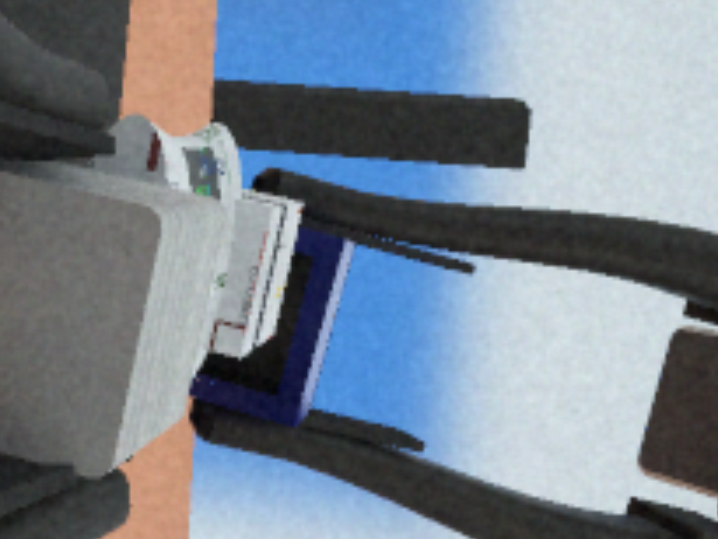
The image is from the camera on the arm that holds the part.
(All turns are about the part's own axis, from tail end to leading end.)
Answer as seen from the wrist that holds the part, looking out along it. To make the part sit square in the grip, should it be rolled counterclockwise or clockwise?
counterclockwise
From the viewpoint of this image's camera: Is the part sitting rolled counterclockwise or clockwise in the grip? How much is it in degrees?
17° clockwise
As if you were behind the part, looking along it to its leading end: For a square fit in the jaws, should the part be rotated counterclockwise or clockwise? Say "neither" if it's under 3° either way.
counterclockwise
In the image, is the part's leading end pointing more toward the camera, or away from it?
away
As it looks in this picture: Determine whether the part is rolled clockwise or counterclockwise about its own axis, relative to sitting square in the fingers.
clockwise
